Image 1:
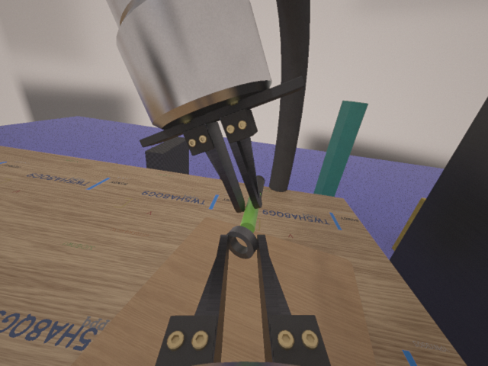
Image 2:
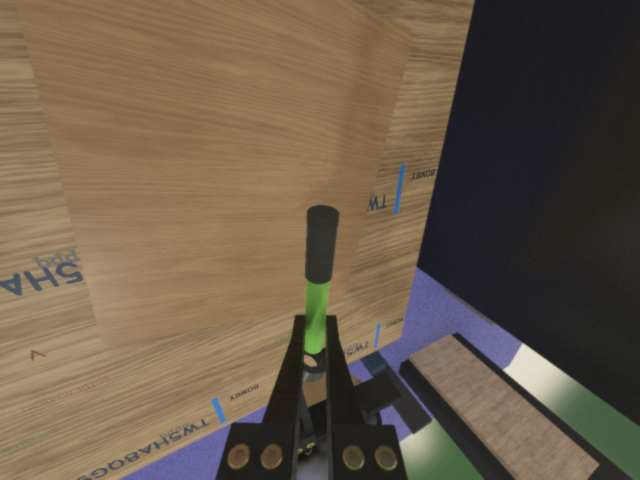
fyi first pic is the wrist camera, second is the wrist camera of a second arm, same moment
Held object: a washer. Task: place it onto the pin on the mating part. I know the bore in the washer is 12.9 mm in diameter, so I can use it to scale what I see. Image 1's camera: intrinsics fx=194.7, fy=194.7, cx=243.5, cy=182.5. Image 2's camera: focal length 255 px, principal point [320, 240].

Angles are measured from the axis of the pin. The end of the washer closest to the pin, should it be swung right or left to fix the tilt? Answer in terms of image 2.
It should be swung left.

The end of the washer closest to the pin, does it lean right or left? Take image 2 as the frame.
It leans right.

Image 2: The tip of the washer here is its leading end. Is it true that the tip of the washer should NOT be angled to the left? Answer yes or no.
no

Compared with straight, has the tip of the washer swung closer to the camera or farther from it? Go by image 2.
farther

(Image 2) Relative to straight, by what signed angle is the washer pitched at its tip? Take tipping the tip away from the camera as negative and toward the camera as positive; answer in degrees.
-7°
